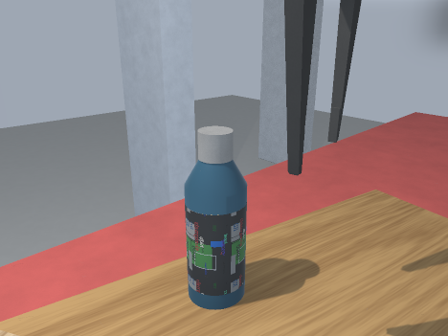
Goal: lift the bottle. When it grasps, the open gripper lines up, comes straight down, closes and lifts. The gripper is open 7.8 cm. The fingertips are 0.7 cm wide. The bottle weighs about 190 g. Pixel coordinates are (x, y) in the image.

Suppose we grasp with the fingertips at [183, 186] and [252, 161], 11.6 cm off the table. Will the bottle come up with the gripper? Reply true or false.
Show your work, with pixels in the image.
Way in: clear.
The fingers overlap it by 3.6 cm from their tips.
Width at the pads: 4.0 cm
Once gripped, the pads press on it about 30° from head-on.
Weight: about 190 g
Center of mass: [216, 228], 0.2 cm horizontally from the middle of where it's gripped
The pads can hold that.
Answer: true
